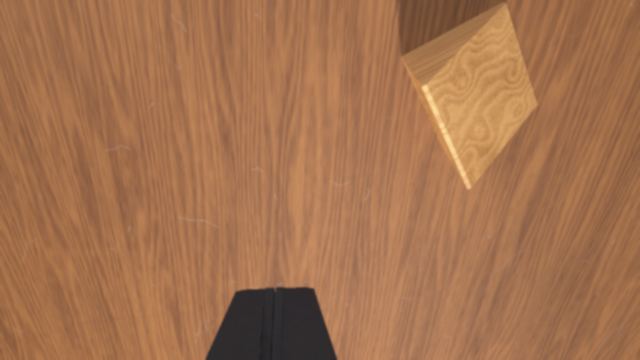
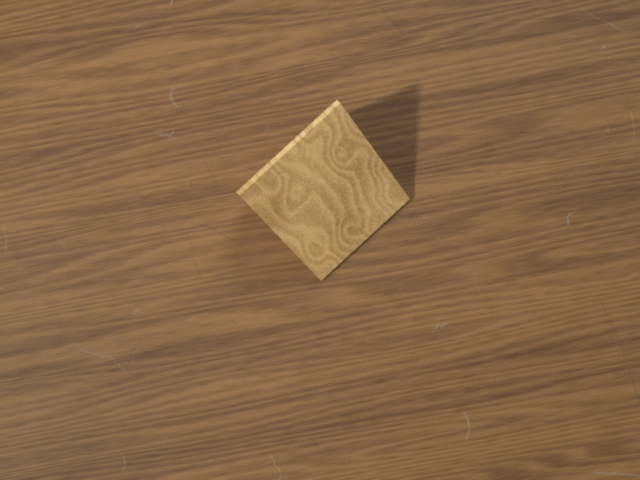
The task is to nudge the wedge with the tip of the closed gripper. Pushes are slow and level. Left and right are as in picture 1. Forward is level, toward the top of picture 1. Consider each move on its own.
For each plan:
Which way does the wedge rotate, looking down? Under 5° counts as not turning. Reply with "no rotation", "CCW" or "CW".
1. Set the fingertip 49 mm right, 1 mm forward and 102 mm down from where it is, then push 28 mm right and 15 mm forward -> CW
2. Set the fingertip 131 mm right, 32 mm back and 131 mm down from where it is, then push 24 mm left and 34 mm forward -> CCW
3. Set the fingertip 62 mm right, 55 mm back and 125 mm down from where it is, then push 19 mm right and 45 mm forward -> CCW
